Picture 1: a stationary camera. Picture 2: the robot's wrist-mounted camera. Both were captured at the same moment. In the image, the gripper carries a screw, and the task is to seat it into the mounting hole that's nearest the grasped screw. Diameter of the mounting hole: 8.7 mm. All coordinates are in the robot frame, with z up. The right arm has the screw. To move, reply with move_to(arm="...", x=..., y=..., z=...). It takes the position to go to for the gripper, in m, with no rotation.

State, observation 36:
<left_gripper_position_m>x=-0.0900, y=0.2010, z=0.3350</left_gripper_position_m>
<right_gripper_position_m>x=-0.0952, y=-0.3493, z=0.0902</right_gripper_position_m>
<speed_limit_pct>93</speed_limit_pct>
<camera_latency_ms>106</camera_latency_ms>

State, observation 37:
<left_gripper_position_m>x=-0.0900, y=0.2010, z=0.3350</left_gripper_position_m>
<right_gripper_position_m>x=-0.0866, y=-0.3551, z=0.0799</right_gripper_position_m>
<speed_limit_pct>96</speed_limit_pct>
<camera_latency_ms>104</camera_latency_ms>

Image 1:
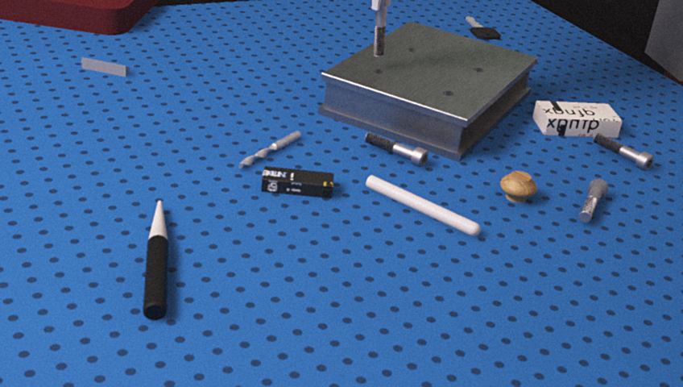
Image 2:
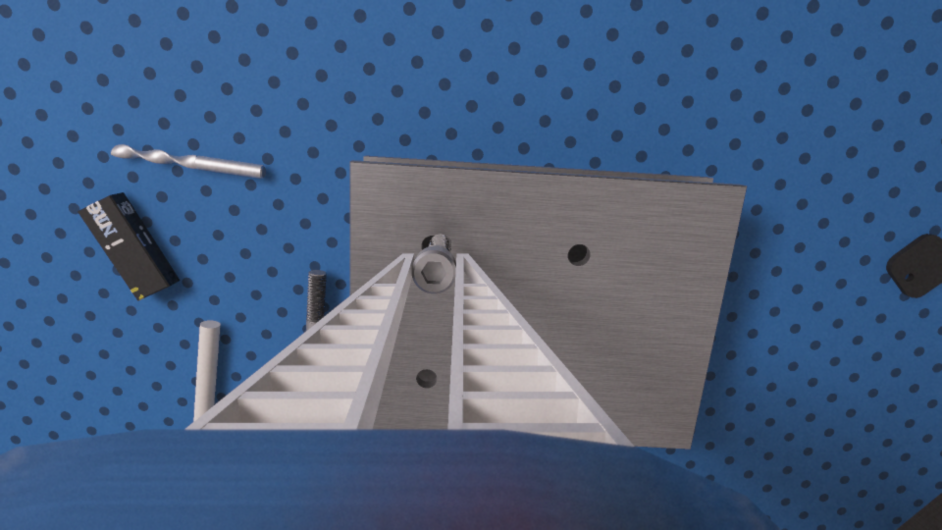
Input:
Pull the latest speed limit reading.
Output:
96%
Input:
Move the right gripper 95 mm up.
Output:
move_to(arm="right", x=-0.0866, y=-0.3551, z=0.1749)
